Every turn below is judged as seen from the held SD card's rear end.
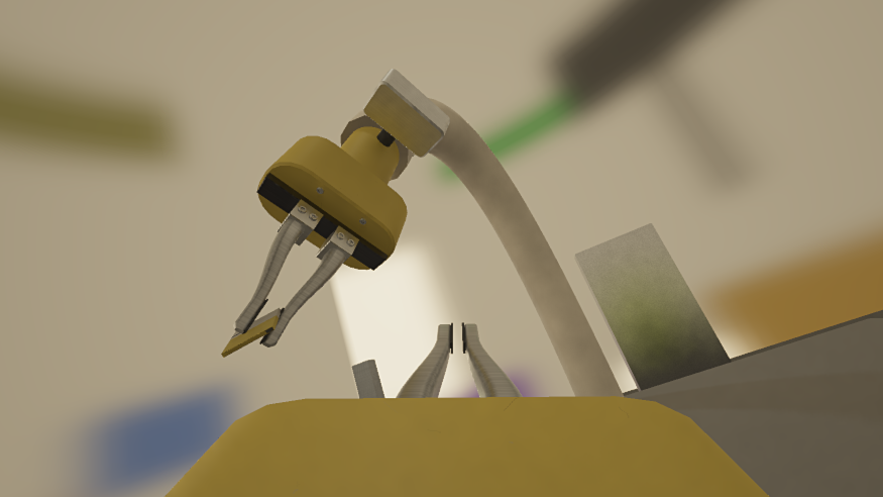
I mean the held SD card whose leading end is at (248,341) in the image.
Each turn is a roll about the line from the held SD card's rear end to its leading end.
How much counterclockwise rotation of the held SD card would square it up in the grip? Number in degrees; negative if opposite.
-26.5

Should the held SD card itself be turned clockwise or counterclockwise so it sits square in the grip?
clockwise
